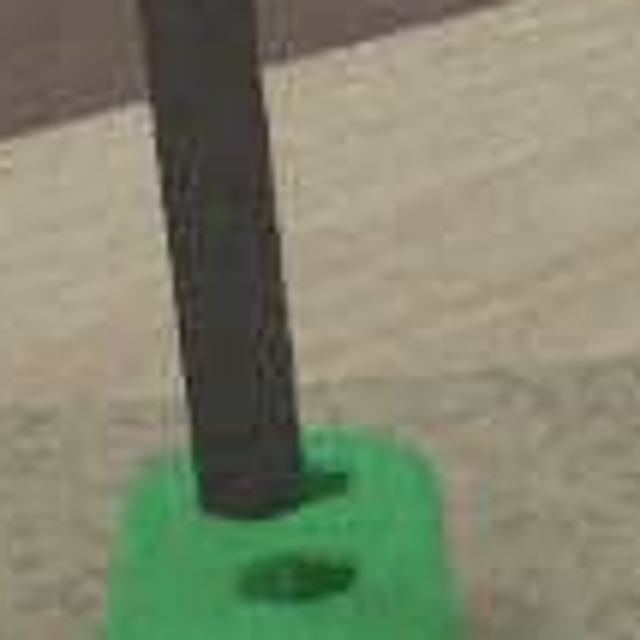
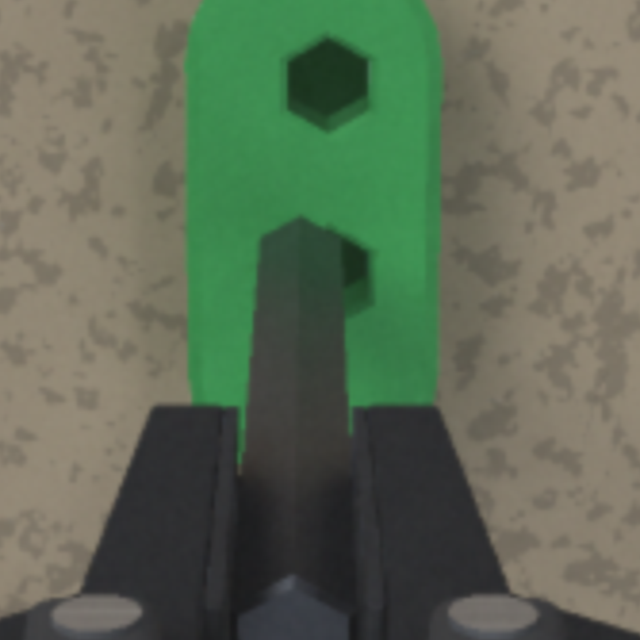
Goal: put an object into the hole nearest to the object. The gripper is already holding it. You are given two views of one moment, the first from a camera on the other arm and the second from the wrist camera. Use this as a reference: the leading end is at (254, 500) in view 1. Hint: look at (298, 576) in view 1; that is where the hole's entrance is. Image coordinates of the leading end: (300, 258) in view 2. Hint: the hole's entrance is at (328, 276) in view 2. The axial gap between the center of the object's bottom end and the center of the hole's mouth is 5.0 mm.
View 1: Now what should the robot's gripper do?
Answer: Tilt the object's tail end 4 deg further from the camera, pivoting on its leading end. Shift the object 2.6 mm to the right and 3.1 mm nearer to the camera. Then slide it straight in.
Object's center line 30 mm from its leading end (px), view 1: (209, 112)
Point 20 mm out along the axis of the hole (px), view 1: (271, 316)
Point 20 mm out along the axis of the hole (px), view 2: (330, 327)
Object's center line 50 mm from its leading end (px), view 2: (296, 453)
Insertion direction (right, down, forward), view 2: [0.01, -0.19, 0.98]
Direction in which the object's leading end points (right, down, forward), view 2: [0.01, -0.26, 0.97]
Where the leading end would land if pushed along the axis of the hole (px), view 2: (300, 247)
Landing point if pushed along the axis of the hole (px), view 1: (260, 564)
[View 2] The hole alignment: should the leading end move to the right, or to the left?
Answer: Right
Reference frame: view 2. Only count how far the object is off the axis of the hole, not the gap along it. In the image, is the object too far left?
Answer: Yes
